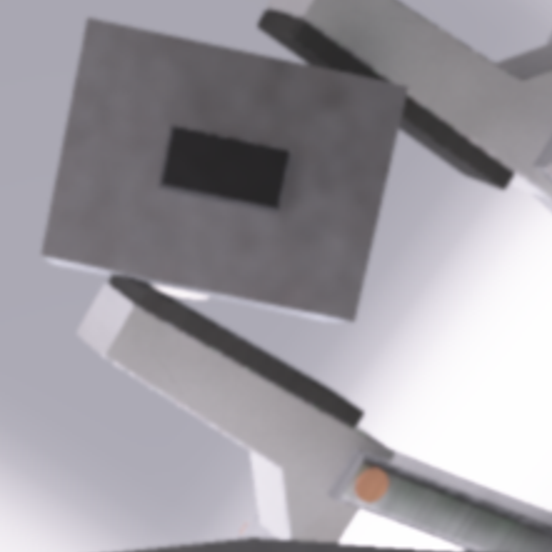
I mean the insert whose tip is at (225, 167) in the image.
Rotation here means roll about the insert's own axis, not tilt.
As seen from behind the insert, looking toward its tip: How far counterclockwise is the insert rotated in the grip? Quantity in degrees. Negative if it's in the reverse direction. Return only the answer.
-19
